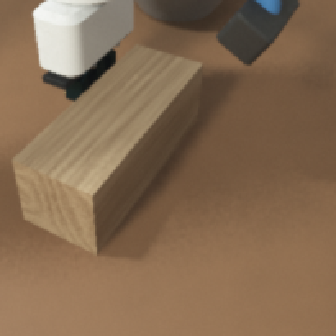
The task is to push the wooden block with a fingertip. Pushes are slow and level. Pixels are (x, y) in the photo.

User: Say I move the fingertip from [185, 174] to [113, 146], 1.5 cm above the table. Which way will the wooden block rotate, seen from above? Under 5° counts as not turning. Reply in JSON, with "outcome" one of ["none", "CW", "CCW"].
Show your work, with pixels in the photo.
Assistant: In the photo, it goes mostly left.
The center of mass is at [119, 136]. Projected to the push's height, it's at [119, 148].
The push's line passes through the center of mass.
Pushing left, through the center of mass, slides it with almost no turn.
Answer: {"outcome": "none"}
